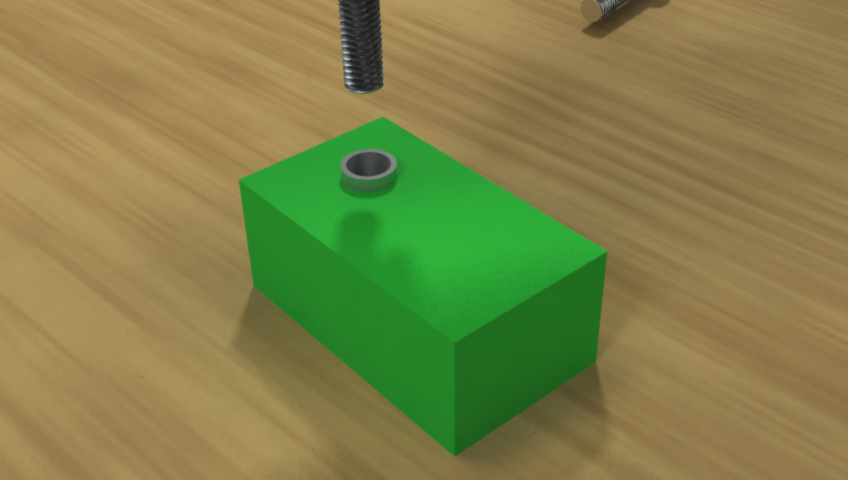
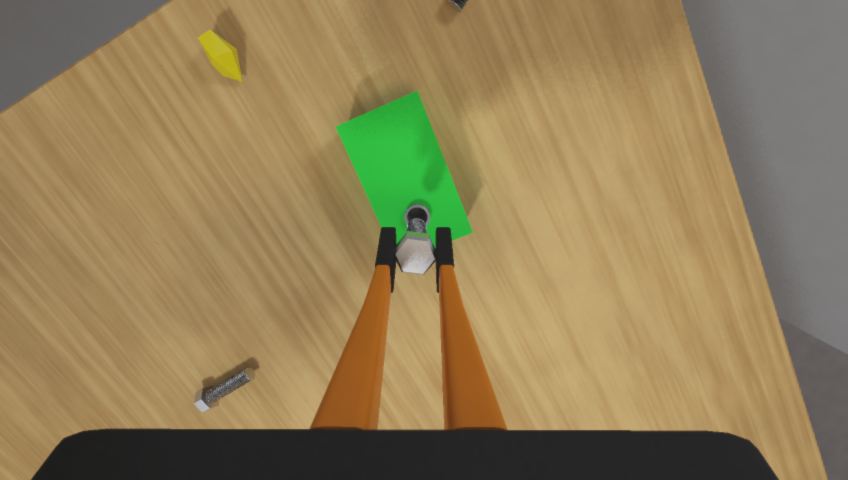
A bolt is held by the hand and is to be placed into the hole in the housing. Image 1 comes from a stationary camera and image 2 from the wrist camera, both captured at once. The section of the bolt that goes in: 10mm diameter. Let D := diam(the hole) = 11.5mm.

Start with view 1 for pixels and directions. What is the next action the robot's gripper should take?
It's lined up and straight, so slide it straight in.
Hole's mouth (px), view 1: (368, 164)
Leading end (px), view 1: (364, 85)
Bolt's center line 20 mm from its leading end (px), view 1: (359, 8)
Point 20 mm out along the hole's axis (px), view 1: (364, 95)
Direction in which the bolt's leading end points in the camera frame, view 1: [0.03, 0.81, 0.59]
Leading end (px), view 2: (416, 227)
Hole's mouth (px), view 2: (417, 217)
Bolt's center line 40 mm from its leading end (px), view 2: (415, 252)
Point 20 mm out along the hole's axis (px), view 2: (416, 225)
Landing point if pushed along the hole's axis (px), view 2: (417, 217)
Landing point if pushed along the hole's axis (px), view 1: (368, 163)
